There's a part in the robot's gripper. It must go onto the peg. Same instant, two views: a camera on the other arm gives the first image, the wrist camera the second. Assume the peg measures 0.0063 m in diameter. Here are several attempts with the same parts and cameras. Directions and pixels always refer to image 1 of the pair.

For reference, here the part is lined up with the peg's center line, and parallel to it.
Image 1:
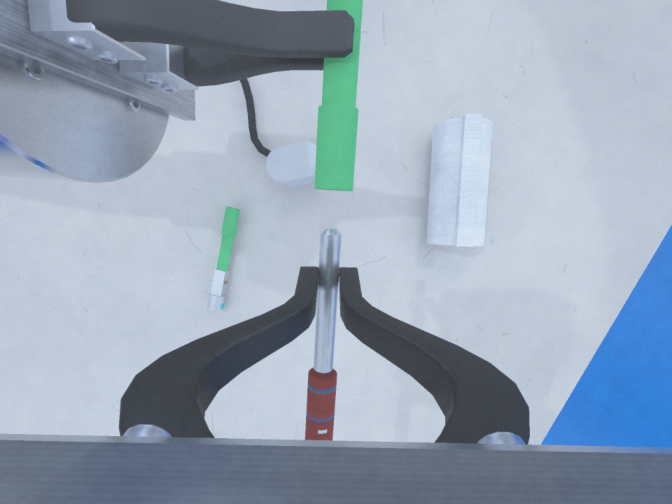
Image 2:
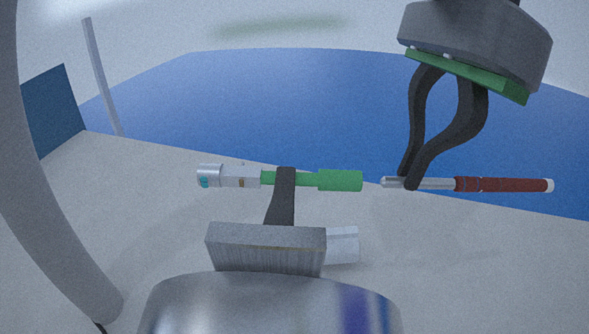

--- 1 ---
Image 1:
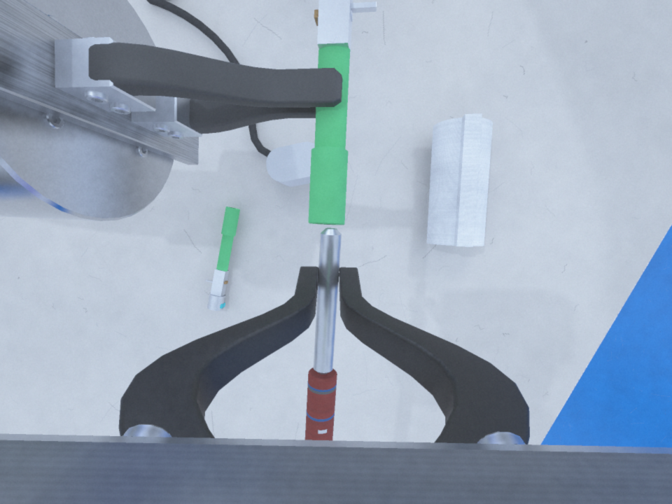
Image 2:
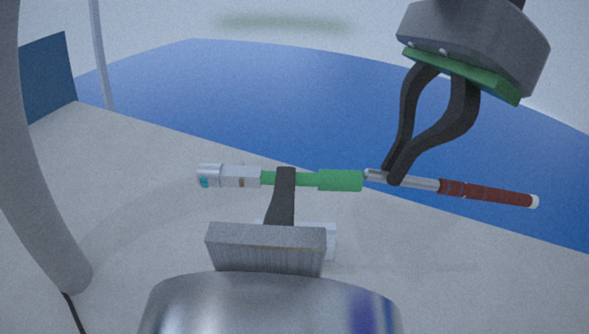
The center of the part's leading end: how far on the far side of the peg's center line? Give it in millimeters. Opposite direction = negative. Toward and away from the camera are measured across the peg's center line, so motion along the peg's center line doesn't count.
+3.8

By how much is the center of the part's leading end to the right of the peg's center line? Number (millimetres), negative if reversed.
-1.5

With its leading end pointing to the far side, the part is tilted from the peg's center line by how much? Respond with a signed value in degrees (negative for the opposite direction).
-7

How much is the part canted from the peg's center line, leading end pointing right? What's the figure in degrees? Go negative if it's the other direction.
+1
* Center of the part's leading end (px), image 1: [326, 224]
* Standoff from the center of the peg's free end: 0.8 mm

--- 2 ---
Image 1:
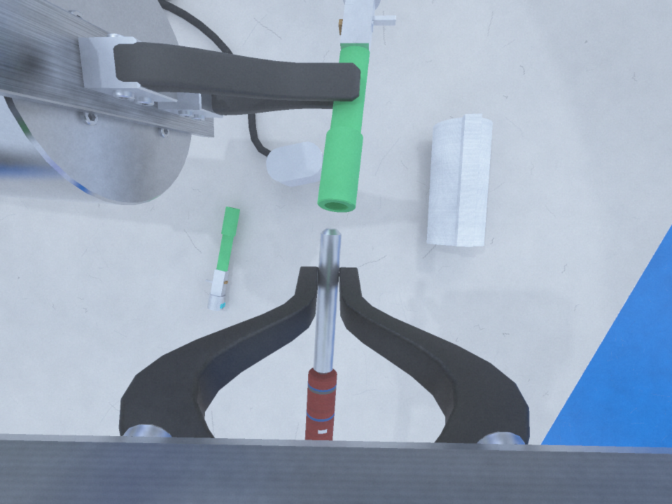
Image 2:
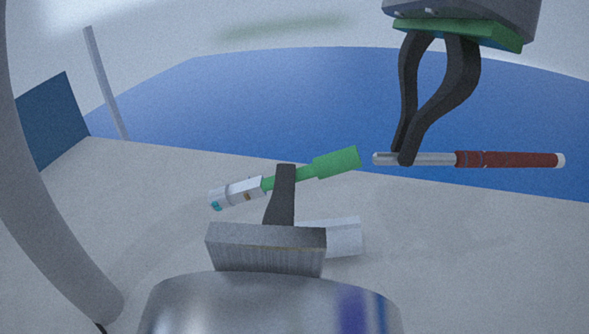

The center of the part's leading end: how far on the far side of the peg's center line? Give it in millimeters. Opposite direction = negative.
-1.0

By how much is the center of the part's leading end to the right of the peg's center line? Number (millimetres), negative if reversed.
+1.0

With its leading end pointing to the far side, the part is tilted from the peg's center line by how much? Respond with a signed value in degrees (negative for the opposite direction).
-21

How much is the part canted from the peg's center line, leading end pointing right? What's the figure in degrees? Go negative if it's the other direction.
-3
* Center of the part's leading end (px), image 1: [336, 206]
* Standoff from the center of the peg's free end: 6.5 mm
